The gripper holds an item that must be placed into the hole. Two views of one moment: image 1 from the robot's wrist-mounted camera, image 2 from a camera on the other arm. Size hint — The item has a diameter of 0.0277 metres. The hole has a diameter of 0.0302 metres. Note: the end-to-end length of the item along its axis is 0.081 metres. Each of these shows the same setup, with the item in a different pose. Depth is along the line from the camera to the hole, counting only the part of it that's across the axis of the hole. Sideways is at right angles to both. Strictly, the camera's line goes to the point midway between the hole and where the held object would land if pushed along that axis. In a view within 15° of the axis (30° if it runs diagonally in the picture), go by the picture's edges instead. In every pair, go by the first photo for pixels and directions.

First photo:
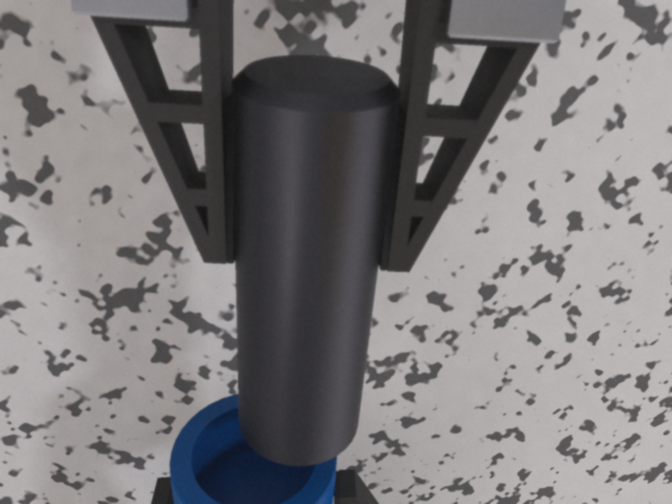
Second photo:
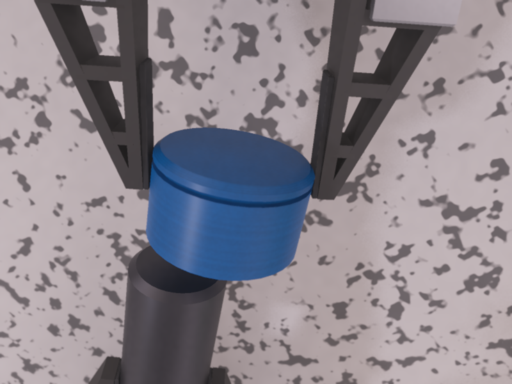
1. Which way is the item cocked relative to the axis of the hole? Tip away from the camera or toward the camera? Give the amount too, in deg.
2 degrees toward
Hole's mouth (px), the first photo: x=254, y=453
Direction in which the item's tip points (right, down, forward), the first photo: [-0.06, 0.85, 0.52]

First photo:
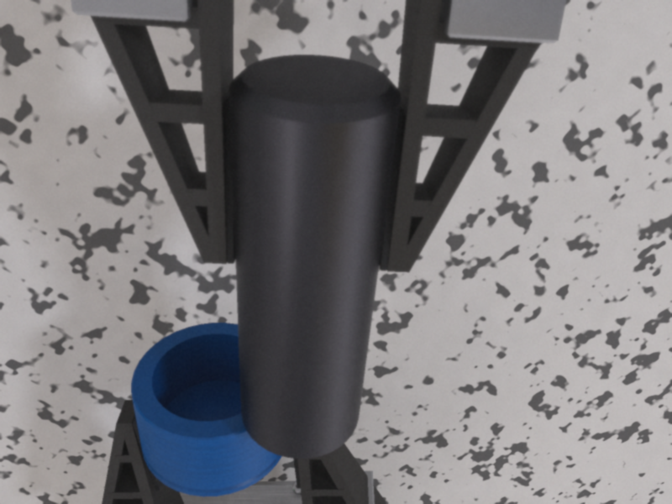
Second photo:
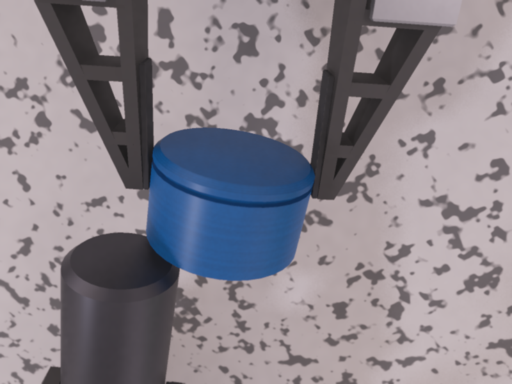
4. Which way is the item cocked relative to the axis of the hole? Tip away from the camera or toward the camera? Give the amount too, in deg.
0 degrees
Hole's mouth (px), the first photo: x=212, y=374
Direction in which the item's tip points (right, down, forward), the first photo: [-0.06, 0.82, 0.57]

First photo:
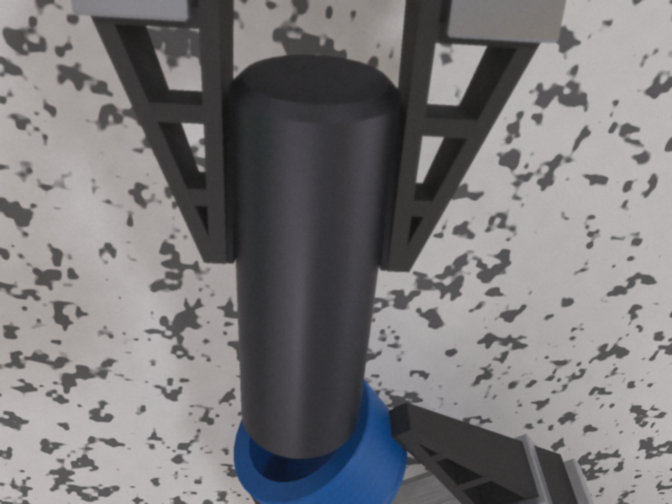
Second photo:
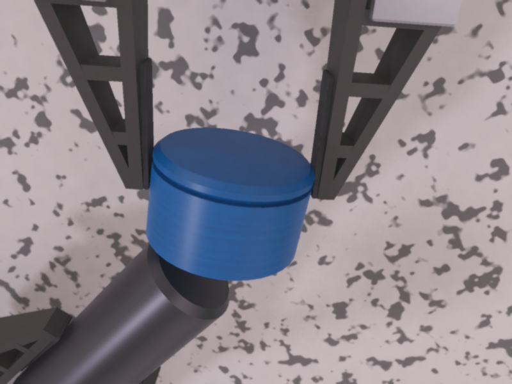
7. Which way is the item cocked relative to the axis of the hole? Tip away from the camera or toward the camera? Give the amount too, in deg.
16 degrees away
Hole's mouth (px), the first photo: x=298, y=424
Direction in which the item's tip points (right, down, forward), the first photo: [-0.06, 0.82, 0.57]

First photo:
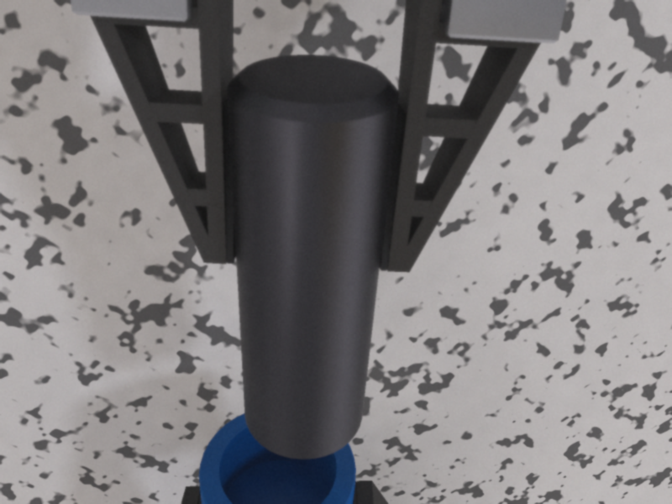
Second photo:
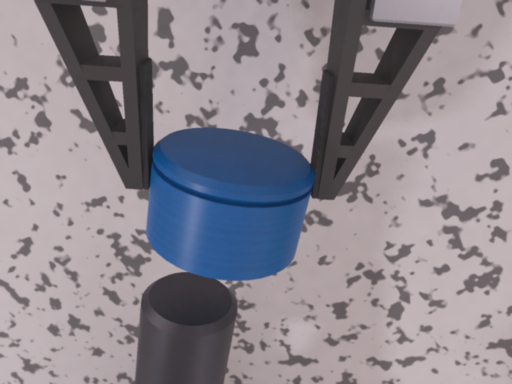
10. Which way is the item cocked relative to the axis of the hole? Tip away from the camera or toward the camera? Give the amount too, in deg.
0 degrees
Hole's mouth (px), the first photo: x=278, y=465
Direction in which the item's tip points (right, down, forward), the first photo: [-0.04, 0.82, 0.57]

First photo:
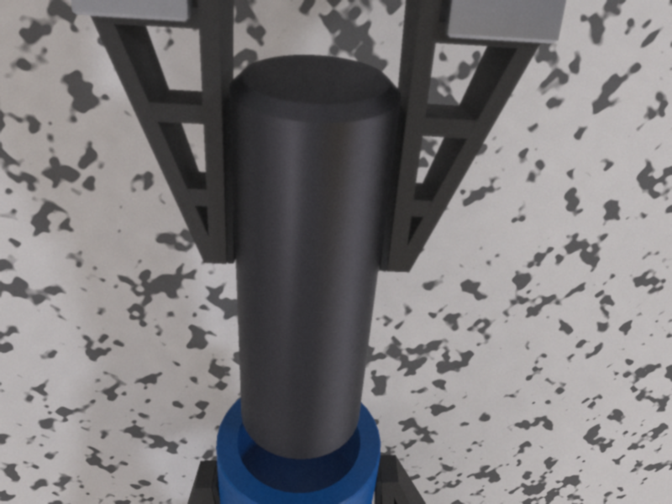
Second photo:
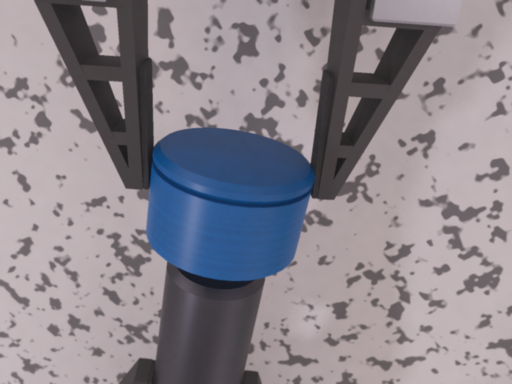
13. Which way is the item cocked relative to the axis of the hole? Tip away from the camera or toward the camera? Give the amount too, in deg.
0 degrees
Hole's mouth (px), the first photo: x=299, y=437
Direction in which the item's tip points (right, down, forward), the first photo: [-0.06, 0.82, 0.57]

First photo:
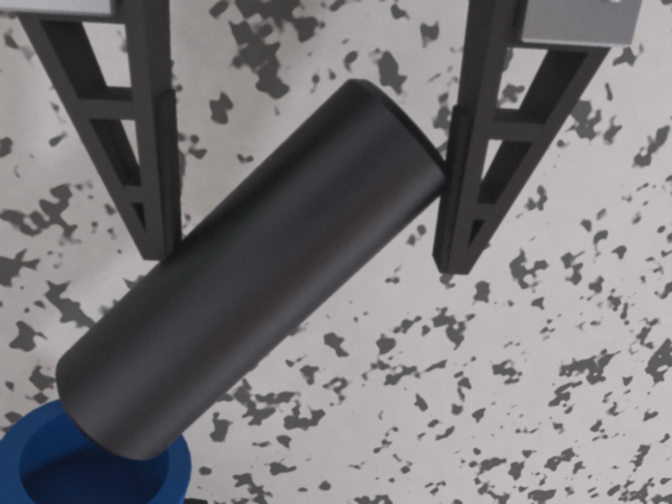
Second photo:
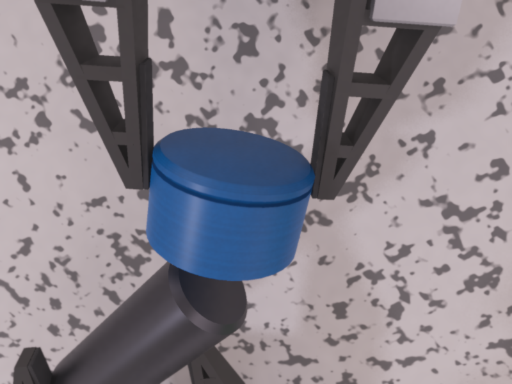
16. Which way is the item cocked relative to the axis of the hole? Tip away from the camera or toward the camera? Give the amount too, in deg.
10 degrees toward
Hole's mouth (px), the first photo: x=97, y=459
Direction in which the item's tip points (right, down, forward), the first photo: [-0.73, 0.68, 0.10]
